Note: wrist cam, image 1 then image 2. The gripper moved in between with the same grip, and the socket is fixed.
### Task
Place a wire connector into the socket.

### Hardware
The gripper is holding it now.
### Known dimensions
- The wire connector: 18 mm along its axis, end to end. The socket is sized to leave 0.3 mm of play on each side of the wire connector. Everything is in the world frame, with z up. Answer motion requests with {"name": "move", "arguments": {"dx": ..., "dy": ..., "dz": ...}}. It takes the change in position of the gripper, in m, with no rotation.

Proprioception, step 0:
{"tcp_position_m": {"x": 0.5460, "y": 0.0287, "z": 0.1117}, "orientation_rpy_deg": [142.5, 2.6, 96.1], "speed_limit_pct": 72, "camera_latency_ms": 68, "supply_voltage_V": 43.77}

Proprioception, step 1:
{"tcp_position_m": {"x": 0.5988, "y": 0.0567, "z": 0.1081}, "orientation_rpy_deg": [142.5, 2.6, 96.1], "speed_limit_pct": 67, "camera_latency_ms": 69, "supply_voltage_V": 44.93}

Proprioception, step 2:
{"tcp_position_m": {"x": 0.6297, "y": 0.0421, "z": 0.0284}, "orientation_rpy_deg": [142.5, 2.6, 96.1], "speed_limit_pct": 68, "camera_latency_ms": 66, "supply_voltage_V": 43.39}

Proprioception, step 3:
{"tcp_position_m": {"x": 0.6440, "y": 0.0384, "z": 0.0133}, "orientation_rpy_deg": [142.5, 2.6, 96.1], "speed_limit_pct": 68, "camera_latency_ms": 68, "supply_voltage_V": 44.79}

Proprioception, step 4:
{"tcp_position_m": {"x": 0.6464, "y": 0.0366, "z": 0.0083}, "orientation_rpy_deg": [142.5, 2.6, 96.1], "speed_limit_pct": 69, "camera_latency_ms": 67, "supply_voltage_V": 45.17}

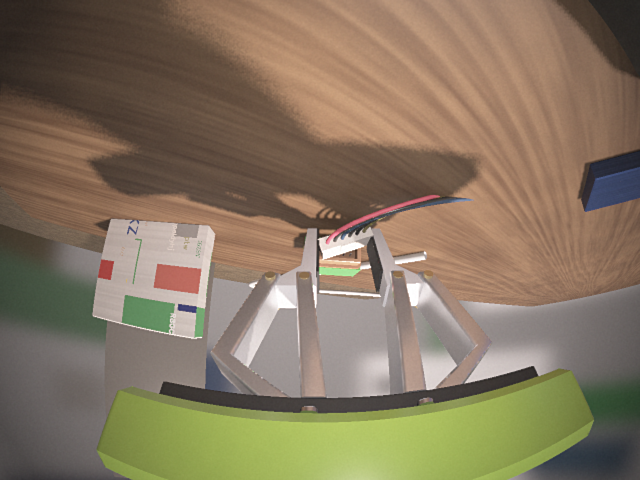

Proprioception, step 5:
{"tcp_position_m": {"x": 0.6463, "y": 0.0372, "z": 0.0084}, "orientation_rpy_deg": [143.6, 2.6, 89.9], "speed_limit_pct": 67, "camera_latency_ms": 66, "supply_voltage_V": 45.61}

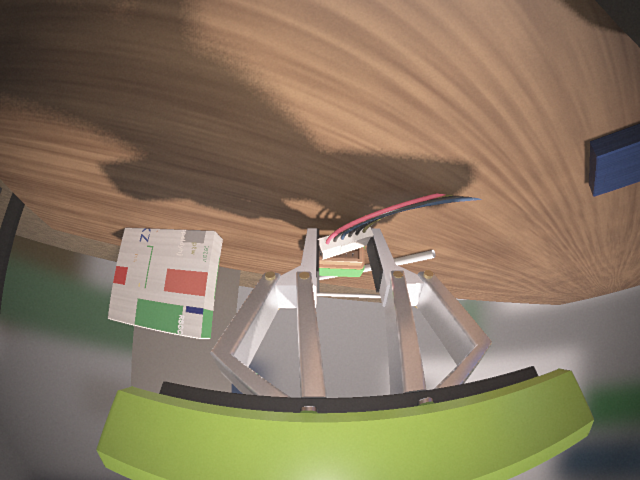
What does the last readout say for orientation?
[143.6, 2.6, 89.9]
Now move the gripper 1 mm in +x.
{"name": "move", "arguments": {"dx": 0.0010, "dy": 0.0000, "dz": 0.0000}}
